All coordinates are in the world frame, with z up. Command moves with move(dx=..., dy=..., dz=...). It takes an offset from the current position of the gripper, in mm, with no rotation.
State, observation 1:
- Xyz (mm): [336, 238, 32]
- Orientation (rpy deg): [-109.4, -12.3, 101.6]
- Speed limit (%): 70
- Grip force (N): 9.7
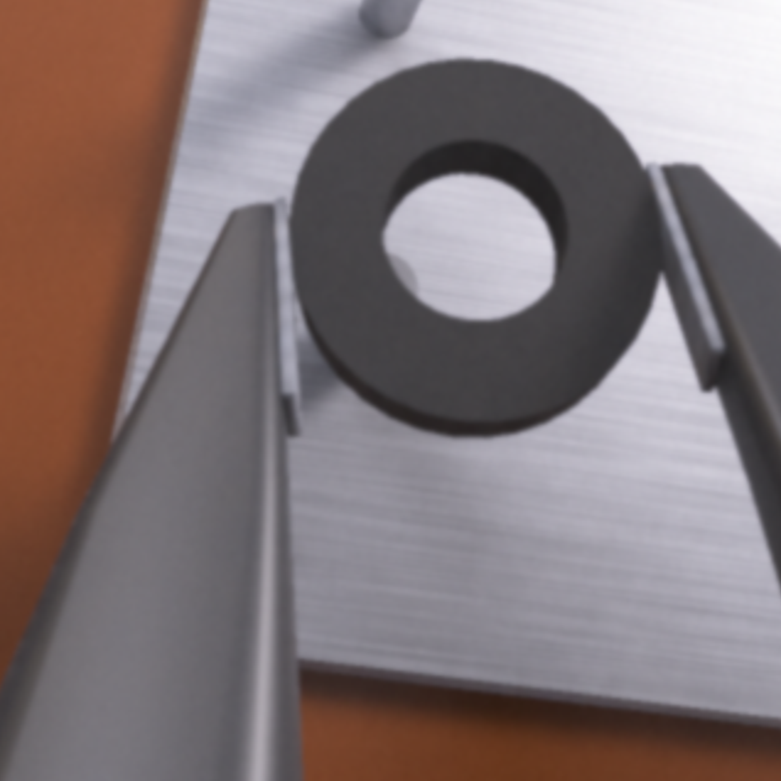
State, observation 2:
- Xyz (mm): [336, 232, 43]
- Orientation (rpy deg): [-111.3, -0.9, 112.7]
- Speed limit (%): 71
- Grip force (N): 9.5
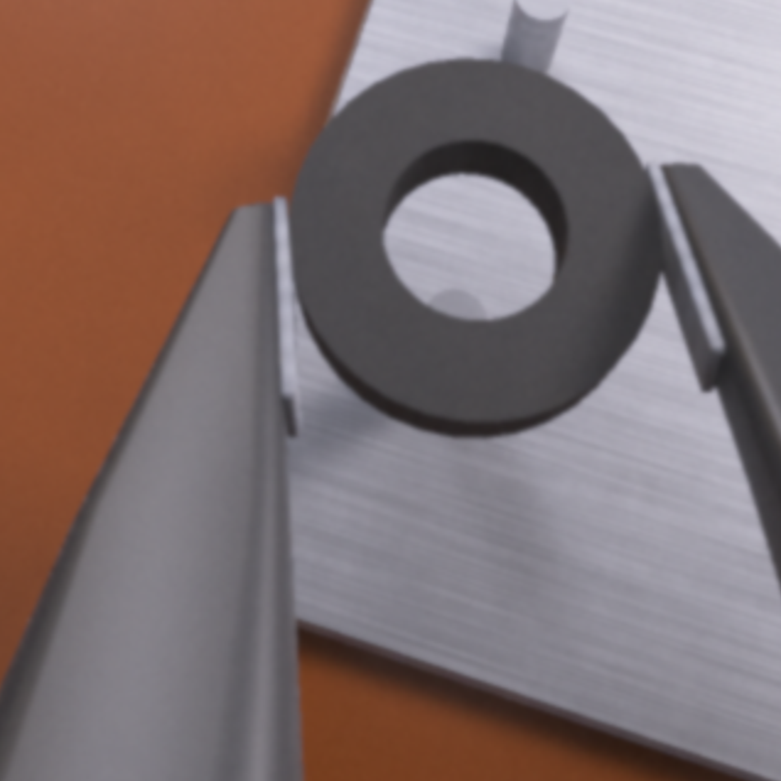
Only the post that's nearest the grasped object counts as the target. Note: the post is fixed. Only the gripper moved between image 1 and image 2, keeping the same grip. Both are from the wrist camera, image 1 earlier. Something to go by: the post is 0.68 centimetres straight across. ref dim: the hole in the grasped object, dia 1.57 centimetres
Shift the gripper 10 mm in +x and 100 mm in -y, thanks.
move(dx=10, dy=-100, dz=0)
